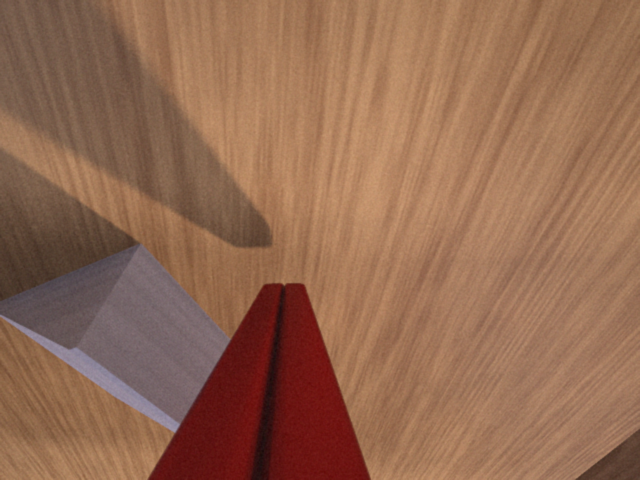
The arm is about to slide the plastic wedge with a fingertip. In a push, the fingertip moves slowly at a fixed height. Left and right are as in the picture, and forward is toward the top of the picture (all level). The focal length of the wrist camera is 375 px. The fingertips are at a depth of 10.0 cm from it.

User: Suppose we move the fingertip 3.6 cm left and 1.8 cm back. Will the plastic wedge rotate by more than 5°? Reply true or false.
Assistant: false

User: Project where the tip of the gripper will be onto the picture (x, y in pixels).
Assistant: (165, 333)
